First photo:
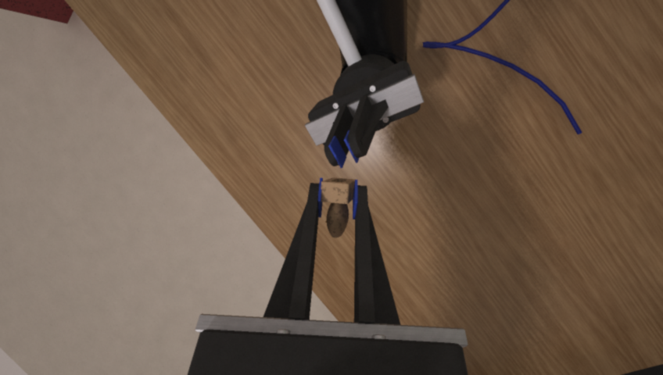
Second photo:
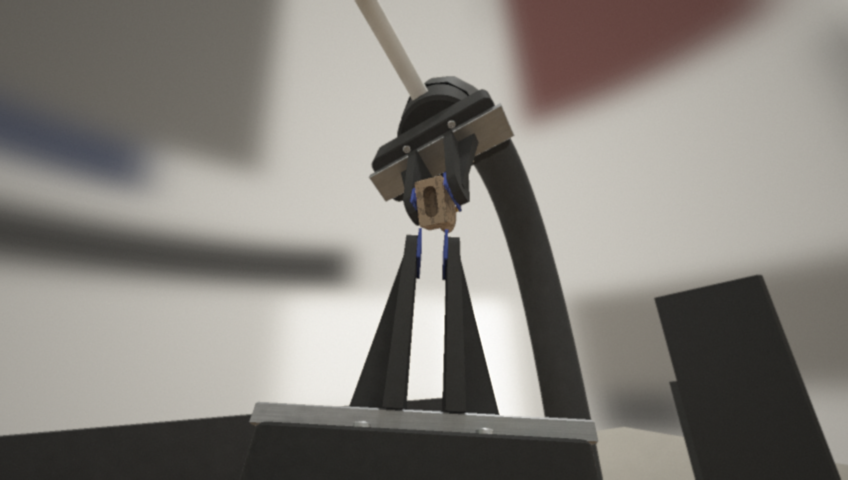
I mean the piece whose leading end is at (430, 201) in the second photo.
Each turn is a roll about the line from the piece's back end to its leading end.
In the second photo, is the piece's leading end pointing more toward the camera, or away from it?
Toward

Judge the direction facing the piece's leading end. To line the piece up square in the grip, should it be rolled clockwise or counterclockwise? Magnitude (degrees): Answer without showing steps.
Counterclockwise, 12.8°
